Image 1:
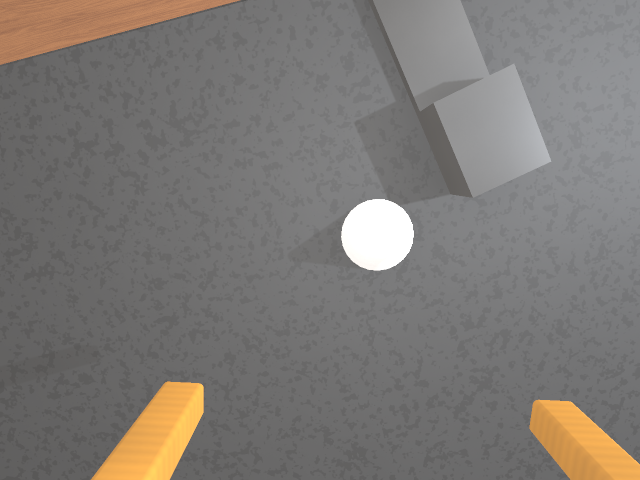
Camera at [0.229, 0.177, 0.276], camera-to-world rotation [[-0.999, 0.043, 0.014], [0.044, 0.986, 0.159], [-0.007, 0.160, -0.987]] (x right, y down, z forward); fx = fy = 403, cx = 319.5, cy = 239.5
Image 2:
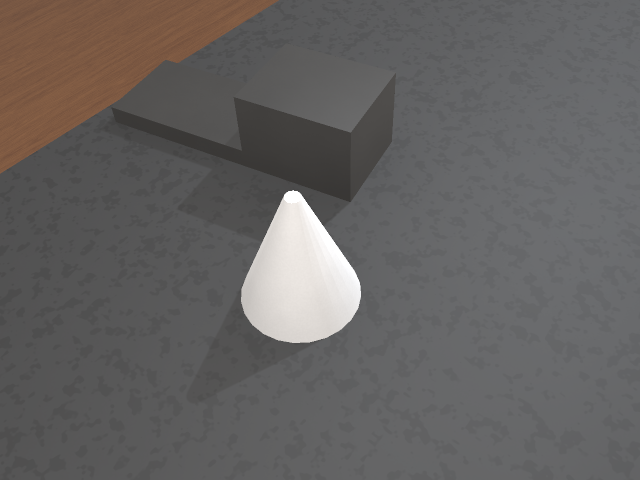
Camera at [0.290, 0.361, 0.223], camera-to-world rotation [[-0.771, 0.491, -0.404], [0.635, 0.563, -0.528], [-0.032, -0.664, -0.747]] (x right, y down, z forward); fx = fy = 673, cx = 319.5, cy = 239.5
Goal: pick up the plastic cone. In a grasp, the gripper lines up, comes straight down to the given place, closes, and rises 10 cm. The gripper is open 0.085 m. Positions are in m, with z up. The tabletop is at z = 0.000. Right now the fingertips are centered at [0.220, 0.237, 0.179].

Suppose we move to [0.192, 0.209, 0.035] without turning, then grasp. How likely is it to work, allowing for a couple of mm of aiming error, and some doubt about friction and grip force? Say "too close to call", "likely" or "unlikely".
unlikely

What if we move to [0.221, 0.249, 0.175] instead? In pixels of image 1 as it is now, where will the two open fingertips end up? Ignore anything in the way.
[211, 428] and [520, 443]

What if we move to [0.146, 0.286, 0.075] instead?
[409, 370] and [569, 377]

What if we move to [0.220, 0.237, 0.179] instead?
[203, 396] and [530, 412]
